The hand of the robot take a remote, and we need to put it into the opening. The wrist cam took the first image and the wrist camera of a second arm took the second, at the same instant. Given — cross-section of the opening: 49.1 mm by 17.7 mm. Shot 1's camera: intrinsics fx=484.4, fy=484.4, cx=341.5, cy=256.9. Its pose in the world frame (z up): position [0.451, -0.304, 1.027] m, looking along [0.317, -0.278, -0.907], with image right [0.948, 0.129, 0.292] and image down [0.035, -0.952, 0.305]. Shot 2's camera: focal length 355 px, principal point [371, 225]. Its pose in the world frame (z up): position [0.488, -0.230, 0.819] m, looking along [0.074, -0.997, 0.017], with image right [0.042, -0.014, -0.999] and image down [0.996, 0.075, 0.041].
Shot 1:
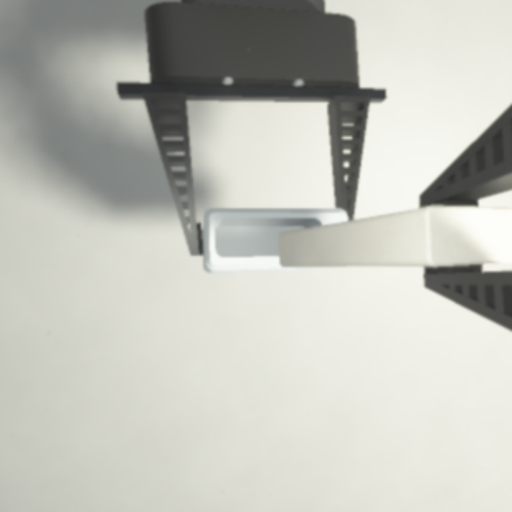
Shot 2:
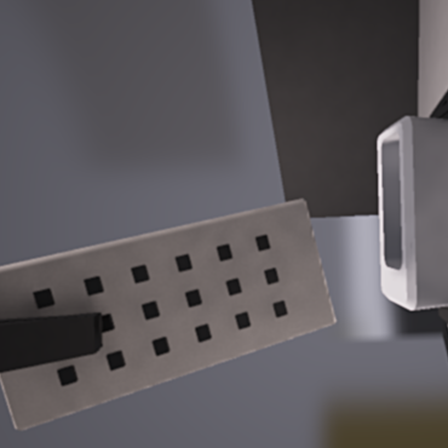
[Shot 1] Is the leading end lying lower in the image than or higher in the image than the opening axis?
lower
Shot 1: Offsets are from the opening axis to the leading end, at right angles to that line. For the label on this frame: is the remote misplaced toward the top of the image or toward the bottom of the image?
Bottom
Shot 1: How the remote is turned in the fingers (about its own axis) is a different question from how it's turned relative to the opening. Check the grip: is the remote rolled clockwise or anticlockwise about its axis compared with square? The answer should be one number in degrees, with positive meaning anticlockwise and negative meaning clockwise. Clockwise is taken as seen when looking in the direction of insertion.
0
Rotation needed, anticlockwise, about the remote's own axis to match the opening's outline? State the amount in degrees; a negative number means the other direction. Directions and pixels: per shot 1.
-1
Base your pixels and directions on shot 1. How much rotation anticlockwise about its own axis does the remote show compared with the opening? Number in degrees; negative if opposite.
1
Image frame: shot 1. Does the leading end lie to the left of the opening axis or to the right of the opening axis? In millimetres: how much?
right, 20.7 mm
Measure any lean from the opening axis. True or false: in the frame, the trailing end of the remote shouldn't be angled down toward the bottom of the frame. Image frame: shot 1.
True
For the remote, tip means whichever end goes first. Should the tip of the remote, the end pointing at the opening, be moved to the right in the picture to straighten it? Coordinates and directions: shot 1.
Yes
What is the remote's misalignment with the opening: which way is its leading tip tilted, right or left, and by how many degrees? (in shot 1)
Left, 13 degrees
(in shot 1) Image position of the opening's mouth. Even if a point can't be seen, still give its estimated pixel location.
[270, 237]
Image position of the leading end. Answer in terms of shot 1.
[329, 248]
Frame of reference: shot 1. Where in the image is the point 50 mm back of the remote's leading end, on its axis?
[400, 243]
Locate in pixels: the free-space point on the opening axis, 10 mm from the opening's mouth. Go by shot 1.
[273, 235]
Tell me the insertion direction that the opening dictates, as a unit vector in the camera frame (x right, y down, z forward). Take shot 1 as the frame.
[-0.28, 0.05, 0.96]
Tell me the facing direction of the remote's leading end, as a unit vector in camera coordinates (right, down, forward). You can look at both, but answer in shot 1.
[-0.49, 0.02, 0.87]
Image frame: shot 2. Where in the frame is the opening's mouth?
[390, 202]
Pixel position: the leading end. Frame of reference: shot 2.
[318, 260]
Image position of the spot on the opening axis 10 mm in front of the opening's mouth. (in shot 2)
[365, 202]
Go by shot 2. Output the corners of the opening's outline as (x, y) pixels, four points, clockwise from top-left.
[380, 140], [399, 129], [402, 271], [383, 266]
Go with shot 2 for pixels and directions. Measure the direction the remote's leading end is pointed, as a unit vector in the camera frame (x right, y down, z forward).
[0.92, -0.24, 0.30]
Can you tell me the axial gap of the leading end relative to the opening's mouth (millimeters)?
26.2 mm
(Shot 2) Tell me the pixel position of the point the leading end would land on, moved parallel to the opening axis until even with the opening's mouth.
[384, 256]
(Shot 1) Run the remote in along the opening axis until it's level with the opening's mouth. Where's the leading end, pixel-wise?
[314, 252]
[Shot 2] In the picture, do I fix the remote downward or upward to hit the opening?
Fix it upward in the picture.
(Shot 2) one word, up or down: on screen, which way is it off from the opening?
down
